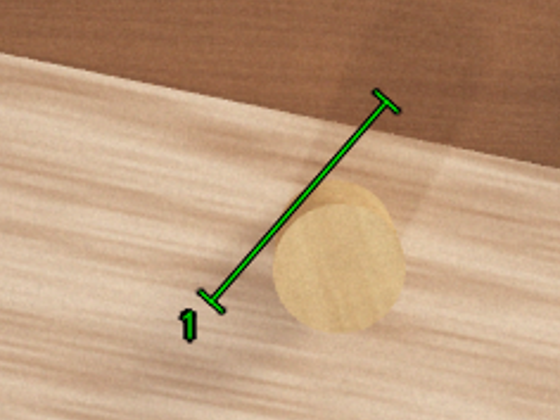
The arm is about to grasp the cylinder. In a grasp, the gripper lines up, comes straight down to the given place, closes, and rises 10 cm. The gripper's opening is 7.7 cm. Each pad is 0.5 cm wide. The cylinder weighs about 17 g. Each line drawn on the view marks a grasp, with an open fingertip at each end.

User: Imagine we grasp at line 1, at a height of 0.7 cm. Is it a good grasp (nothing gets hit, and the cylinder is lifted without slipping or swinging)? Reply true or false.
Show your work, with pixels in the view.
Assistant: Open fingertips: (211, 301) and (386, 101)
Way in: clear.
The fingers overlap it by 2.2 cm from their tips.
They meet a corner or a slope.
That's too steep for friction to hold.
Answer: false
